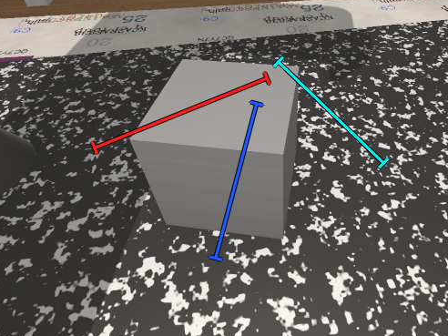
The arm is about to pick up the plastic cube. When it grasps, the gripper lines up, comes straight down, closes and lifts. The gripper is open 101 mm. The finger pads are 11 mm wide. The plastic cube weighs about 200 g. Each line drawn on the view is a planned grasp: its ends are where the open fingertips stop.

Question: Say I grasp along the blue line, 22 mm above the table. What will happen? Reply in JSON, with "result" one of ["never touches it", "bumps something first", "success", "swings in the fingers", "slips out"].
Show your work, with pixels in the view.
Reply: Open fingertips: (215, 258) and (256, 103)
Way in: clear.
The fingers overlap it by 38 mm from their tips.
Width at the pads: 60 mm
Once gripped, the pads press on it head-on.
Weight: about 200 g
Center of mass: (231, 146), 5 mm horizontally from the middle of where it's gripped
The pads can hold that.
Answer: {"result": "success"}
